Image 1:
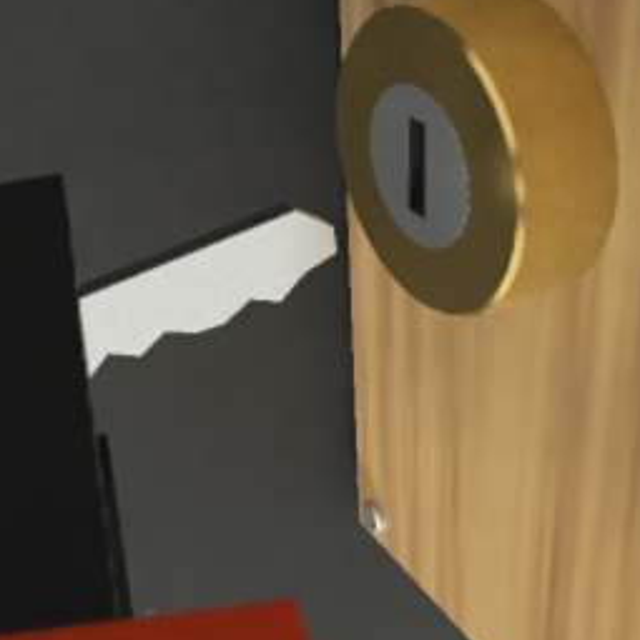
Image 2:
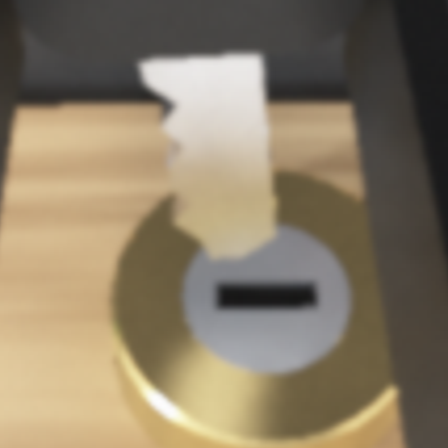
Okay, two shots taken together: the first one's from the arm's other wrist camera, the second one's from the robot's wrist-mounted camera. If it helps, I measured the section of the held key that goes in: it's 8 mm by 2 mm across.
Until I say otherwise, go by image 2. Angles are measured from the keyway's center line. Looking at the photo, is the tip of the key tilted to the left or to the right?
To the right.

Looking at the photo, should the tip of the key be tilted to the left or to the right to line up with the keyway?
To the left.

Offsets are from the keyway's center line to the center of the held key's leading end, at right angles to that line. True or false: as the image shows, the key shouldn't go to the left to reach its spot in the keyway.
True
